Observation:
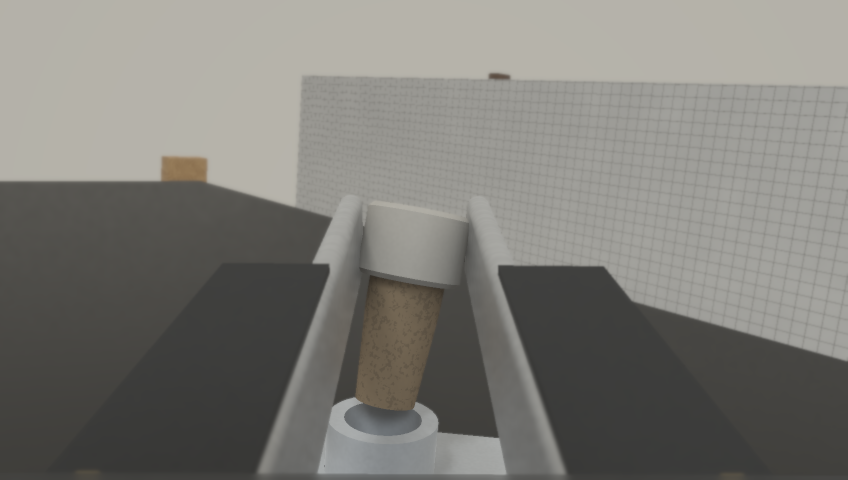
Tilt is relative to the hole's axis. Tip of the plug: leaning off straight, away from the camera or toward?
Toward

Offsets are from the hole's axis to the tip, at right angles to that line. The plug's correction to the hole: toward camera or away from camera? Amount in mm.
Toward camera, 2.5 mm.

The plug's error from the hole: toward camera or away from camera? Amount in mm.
Away from camera, 2.5 mm.

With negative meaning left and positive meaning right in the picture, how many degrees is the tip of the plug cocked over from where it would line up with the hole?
-6°
